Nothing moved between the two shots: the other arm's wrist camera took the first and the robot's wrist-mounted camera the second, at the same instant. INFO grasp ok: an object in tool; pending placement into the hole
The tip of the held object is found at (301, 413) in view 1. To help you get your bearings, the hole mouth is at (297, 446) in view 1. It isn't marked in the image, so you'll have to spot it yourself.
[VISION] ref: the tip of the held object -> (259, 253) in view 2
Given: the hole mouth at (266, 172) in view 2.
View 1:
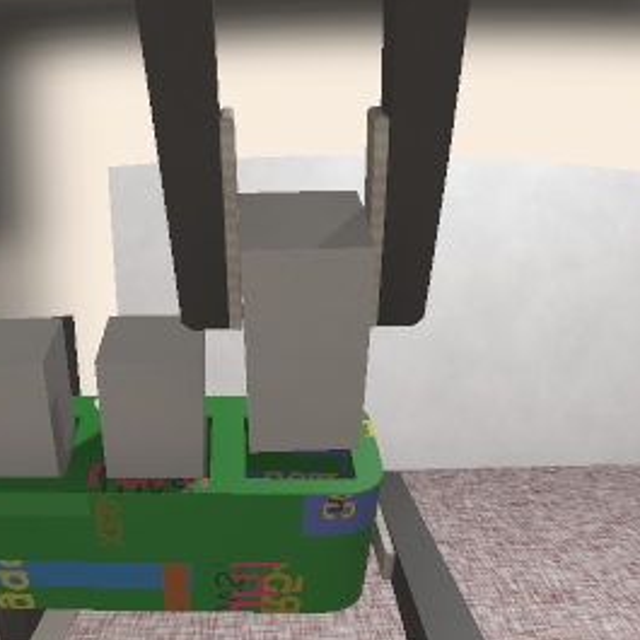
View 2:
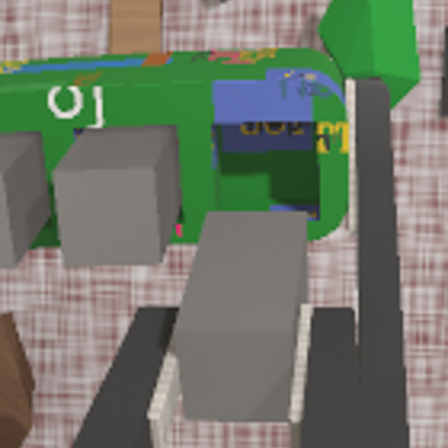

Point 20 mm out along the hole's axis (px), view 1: (306, 329)
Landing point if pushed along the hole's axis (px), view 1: (295, 481)
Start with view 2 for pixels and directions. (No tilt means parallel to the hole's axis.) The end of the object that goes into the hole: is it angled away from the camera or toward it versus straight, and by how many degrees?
Toward the camera, 9°
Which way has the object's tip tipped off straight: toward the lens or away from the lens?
Toward the lens, by 9°.
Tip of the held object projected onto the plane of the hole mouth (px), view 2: (262, 224)
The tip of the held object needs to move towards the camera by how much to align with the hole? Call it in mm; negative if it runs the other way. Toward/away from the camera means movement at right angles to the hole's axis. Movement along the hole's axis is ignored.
+9
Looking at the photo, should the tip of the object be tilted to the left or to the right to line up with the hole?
To the left.
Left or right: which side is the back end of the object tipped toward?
Left
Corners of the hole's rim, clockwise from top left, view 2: (211, 123), (318, 120), (319, 221), (216, 223)
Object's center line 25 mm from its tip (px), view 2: (240, 356)
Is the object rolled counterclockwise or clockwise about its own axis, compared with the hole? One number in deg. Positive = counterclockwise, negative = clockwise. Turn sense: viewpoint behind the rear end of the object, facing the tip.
0
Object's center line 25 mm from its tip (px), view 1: (302, 251)
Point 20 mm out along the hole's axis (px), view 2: (260, 218)
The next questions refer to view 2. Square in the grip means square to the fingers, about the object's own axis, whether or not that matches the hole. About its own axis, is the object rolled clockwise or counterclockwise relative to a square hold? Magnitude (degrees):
0°
